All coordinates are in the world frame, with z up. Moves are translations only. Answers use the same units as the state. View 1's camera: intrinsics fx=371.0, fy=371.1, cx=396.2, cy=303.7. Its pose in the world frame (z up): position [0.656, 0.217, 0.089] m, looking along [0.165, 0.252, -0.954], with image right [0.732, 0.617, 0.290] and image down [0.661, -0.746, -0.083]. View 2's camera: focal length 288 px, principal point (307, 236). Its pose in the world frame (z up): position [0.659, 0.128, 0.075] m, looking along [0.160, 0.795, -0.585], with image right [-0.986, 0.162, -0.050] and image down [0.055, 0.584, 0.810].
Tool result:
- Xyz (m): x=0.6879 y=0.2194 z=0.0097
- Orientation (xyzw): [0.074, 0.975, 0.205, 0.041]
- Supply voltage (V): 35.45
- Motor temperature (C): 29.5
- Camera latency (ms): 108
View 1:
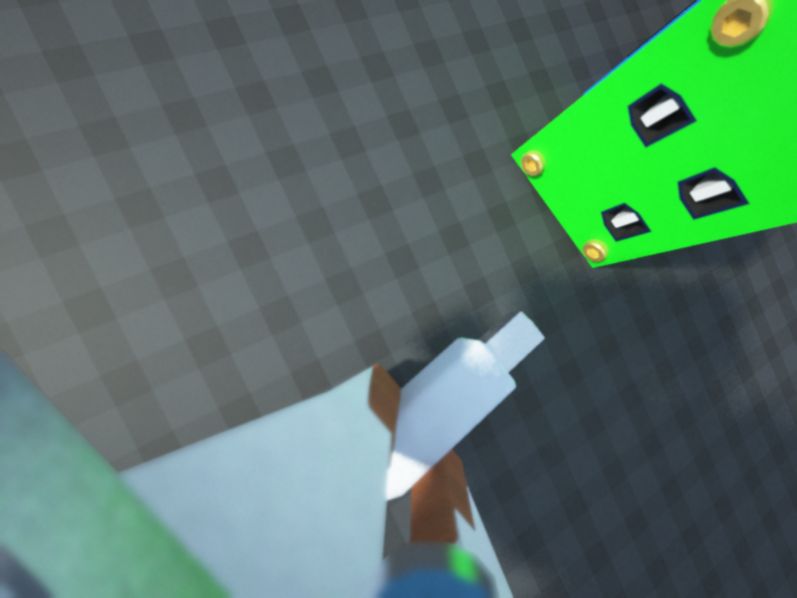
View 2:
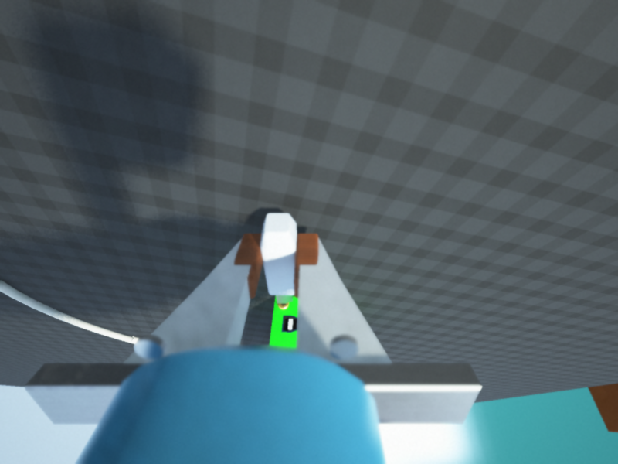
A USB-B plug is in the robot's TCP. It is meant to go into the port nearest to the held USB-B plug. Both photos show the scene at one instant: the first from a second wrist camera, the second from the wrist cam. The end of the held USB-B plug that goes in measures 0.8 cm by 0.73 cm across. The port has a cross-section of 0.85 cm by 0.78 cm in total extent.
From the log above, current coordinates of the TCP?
x=0.6879 y=0.2194 z=0.0097
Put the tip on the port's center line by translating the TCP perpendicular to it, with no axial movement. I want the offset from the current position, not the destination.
x=-0.0002 y=0.0000 z=-0.0001
